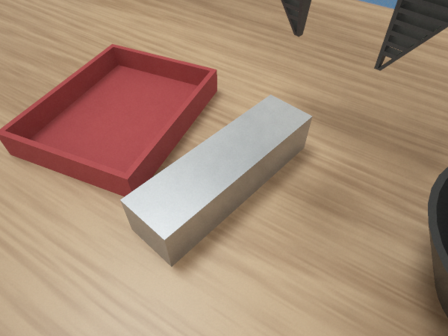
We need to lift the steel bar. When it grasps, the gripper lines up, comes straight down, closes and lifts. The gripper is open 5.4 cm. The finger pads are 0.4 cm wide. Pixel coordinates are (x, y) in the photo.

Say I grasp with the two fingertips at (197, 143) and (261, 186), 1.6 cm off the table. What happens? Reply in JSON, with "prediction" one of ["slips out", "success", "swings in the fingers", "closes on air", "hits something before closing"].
{"prediction": "success"}
